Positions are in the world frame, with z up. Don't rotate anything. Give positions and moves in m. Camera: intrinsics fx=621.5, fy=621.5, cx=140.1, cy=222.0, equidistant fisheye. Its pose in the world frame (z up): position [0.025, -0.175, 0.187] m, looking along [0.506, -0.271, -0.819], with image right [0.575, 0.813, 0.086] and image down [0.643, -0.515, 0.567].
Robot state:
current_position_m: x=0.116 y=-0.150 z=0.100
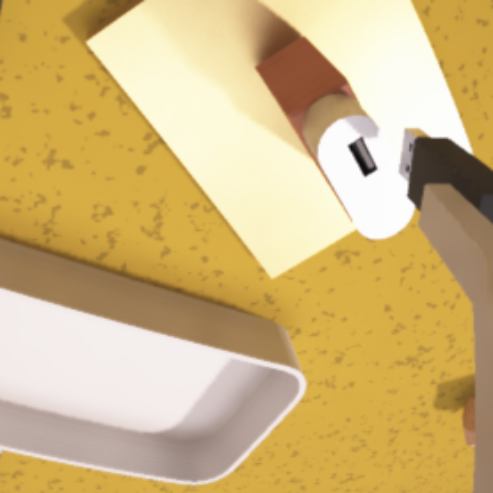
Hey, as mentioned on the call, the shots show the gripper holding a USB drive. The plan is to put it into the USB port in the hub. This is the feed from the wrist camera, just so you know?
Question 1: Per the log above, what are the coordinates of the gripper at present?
x=0.116 y=-0.150 z=0.100

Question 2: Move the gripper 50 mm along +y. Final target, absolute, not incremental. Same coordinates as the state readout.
x=0.116 y=-0.100 z=0.100
